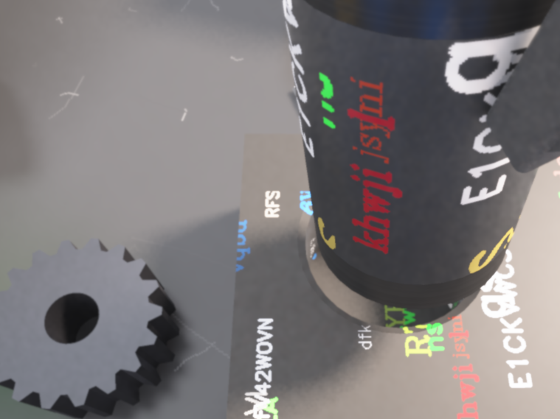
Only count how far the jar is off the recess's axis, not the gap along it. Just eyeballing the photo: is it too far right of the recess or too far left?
It's too far right.

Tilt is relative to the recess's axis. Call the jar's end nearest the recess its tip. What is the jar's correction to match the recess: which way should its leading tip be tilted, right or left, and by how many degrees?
Left, 8 degrees

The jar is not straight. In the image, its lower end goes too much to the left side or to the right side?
right

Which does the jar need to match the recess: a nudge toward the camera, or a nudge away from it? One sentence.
It needs a nudge away from the camera.

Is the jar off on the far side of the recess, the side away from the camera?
No

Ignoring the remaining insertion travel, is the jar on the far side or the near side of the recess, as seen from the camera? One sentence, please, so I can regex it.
It is on the near side.

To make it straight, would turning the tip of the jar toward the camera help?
No
